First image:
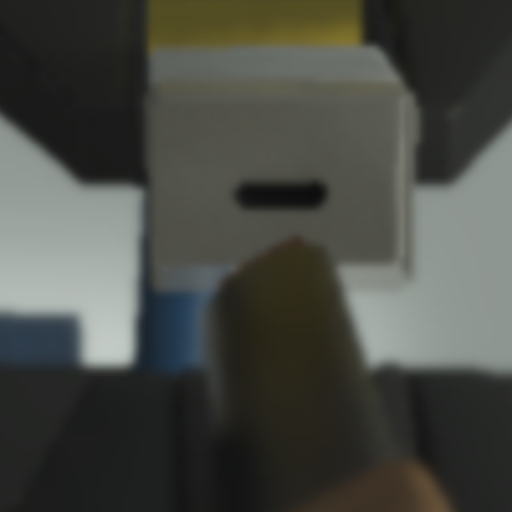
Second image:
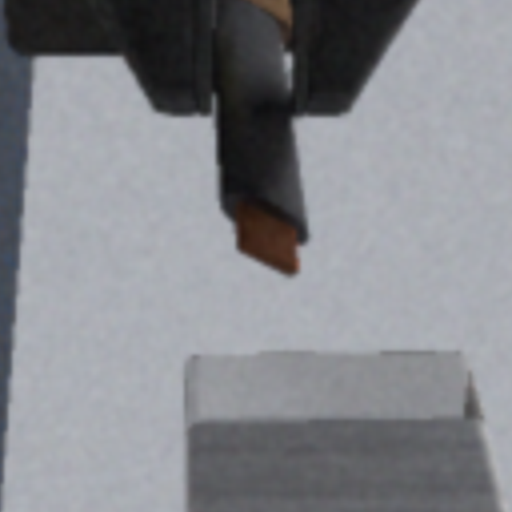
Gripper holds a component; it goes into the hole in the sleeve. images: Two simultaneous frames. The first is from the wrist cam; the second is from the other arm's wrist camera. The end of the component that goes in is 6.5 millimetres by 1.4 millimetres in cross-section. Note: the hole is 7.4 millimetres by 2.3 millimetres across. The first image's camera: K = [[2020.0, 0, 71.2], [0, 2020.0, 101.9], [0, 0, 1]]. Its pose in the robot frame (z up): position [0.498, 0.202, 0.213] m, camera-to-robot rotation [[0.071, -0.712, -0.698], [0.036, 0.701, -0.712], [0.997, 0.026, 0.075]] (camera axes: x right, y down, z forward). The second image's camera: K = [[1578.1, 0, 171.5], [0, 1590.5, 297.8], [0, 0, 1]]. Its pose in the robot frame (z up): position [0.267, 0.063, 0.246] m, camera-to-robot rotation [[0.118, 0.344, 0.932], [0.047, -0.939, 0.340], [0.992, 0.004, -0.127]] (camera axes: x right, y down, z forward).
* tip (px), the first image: x=261, y=264
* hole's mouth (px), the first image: x=281, y=195
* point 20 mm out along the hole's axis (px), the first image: x=298, y=259
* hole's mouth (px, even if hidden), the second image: x=322, y=432
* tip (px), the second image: x=268, y=259
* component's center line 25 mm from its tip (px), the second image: x=254, y=120
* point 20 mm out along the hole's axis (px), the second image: x=303, y=280
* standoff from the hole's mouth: 25 mm
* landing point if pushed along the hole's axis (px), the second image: x=286, y=442
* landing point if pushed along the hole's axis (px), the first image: x=246, y=183

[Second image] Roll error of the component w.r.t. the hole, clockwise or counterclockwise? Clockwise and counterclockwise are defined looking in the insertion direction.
counterclockwise

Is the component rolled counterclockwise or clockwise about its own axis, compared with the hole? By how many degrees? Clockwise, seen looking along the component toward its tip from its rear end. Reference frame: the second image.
31 degrees counterclockwise

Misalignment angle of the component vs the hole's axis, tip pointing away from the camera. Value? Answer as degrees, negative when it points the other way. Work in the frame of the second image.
0

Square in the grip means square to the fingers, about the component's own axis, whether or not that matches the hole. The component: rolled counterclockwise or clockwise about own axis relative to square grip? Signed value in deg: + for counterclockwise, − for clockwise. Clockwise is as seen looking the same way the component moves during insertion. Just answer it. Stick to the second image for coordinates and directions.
31

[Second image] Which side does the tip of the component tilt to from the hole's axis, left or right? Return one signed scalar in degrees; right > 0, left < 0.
0

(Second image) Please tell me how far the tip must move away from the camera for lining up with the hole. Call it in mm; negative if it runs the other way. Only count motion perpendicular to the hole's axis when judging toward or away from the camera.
-1

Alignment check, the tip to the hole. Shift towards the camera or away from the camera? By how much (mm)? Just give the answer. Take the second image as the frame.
1 mm towards

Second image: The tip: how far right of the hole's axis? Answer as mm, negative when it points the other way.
-3

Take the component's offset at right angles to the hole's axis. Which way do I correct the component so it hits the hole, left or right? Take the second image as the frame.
right

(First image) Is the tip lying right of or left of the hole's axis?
left

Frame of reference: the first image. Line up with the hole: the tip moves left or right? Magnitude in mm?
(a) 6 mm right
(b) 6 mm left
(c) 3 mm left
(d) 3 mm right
d
